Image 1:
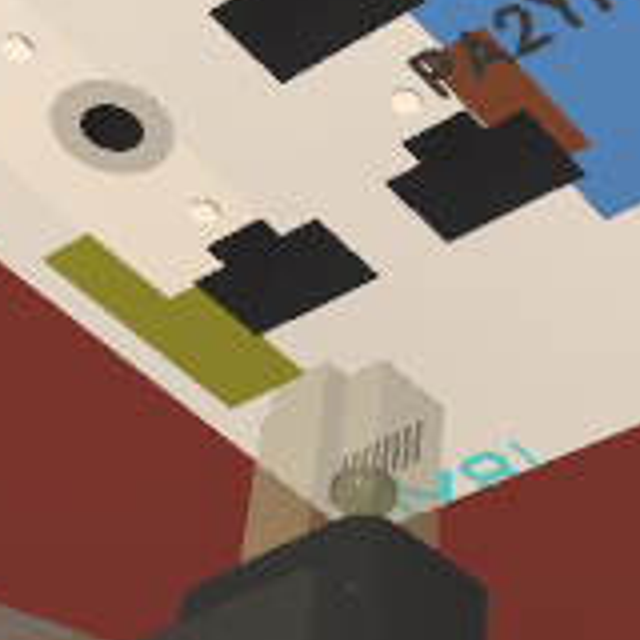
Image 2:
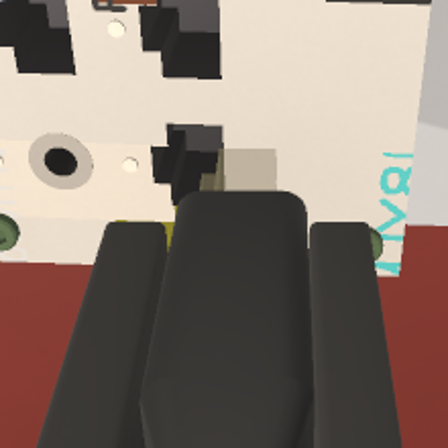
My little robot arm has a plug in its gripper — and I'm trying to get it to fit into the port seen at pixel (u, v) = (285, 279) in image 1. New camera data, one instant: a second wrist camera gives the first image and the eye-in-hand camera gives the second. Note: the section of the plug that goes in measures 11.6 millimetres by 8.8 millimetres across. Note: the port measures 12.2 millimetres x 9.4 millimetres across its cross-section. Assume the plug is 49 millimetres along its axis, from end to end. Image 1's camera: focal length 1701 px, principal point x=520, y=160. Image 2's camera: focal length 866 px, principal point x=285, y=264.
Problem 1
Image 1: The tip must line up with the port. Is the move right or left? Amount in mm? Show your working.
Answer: Tip at x=352, y=411, port at x=285, y=279
Gap along the axis ≈ 7.9 mm
Pushed straight in, it lands at x=366, y=329
Its miss has a component of 87.9 px right
Scale that way ≈ 13.52 px/mm
Offset = 87.9 / 13.52 = 6.5 mm
Answer: left, 6.5 mm

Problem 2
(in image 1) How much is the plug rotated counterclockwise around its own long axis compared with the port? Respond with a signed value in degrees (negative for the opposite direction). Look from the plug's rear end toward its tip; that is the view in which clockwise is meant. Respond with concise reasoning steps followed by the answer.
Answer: Across its tip, its midline runs from x=292, y=441 to x=414, y=380
Matched to the port, that would run from x=292, y=440 to x=415, y=381
So it's rolled about 1° counterclockwise
Answer: 1

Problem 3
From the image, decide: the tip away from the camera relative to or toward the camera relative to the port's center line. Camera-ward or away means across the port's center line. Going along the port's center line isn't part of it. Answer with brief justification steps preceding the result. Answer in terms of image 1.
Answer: Image 1: tip at x=352, y=411, port at x=285, y=279
Image 2: tip at x=248, y=190, port at x=196, y=166
Let g be the gap along the axis, d the offset away from image 1's camera, and s the offset to the right in image 1
s ≈ 6.5 mm
In image 1 it looks 8.3 mm out along the axis: 0.74 g + 0.67 d - 0.02 s = 8.3
In image 2 it looks 6.8 mm across the axis (right is positive): 0.83 d + 0.55 s = 6.8
Solving: g = 7.9 mm, d = 3.9 mm
Answer: away

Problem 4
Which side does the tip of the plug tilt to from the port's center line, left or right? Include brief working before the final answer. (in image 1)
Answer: Tip at x=352, y=411
10 mm back along its center line: x=340, y=529
If it were straight, that would be at x=333, y=527
The difference has a component of 7.3 px right
At about 14.84 px/mm, that's 7.3 / 14.84 = 0.5 mm
Its rear end leans asin(0.5 / 10) = 3° that way, so its tip points left
Answer: left
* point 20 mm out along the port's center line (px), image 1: x=237, y=503
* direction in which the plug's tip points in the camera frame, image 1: [0.01, -0.69, 0.73]
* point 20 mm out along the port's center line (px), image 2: x=174, y=256
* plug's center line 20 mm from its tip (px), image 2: x=241, y=289
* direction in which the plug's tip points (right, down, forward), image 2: [0.00, -0.57, 0.82]
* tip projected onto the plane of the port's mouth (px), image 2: x=253, y=158
